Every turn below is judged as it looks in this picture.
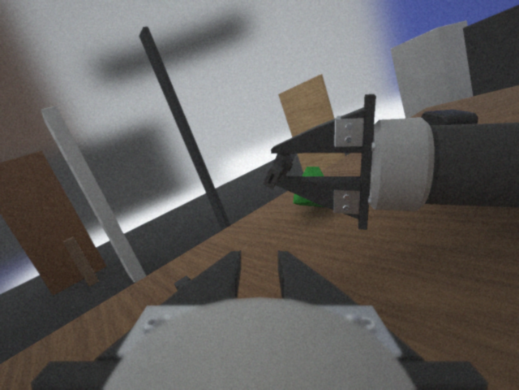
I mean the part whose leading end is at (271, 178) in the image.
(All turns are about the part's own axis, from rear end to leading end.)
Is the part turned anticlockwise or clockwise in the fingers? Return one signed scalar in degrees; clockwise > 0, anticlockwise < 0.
+27.8
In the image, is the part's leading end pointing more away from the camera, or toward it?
toward
